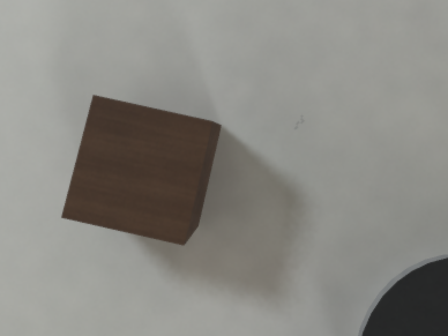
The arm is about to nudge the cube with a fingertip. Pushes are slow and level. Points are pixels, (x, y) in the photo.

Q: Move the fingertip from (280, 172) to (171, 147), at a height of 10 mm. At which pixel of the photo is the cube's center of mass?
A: (150, 166)

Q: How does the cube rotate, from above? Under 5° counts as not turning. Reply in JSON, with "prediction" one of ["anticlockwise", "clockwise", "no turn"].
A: {"prediction": "anticlockwise"}
